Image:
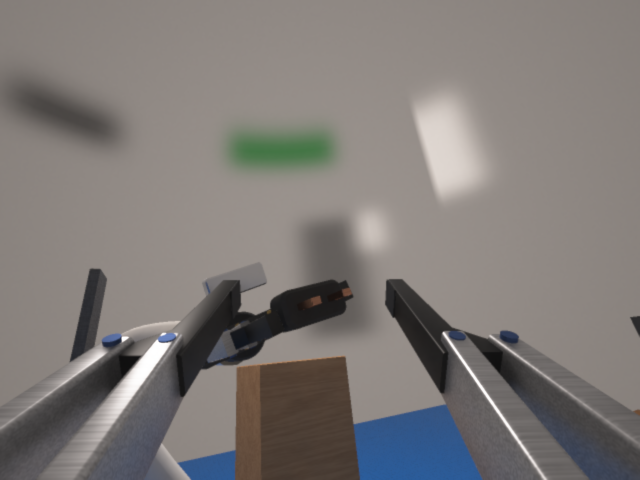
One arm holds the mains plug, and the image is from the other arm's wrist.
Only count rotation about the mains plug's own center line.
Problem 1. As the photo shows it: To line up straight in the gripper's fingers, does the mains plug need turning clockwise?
no
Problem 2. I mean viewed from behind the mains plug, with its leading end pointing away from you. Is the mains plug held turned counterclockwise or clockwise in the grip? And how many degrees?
counterclockwise, 7°
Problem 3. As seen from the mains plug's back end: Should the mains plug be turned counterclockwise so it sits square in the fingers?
no
